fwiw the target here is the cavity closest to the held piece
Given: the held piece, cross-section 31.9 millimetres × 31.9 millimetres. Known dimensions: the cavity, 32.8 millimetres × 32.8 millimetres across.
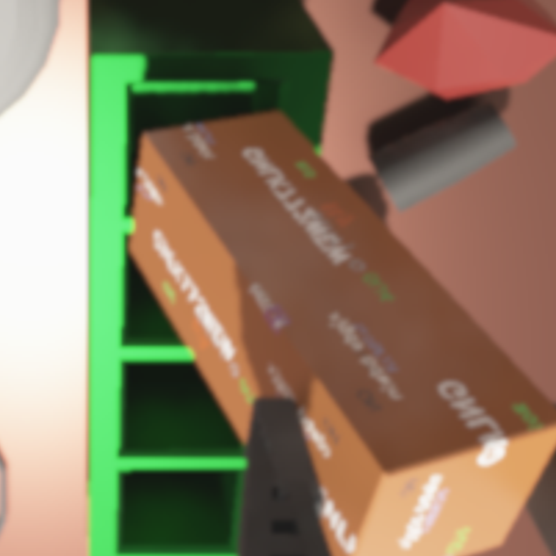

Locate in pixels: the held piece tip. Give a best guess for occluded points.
[201, 180]
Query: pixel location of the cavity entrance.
[203, 152]
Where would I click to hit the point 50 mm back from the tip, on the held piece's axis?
[322, 343]
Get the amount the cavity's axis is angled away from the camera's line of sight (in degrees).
30.1 deg
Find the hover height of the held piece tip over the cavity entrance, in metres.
0.009 m
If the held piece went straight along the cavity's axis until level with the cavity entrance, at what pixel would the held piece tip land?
[196, 160]
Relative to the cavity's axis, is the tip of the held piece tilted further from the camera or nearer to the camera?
nearer
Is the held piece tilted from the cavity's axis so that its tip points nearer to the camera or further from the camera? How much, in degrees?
nearer, 13.3 deg
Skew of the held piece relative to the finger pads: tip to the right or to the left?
left
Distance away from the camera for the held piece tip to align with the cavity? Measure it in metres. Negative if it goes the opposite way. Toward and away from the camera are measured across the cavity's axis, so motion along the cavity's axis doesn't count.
-0.002
